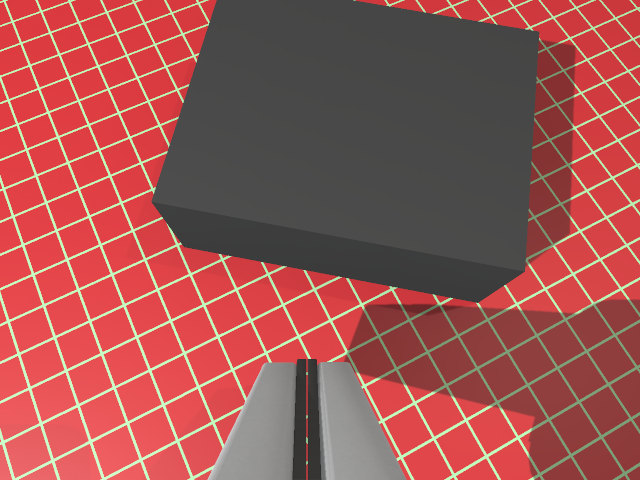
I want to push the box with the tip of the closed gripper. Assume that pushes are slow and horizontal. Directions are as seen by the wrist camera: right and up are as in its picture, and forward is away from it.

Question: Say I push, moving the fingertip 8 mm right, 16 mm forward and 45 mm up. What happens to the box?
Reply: It slides along with almost no turn.
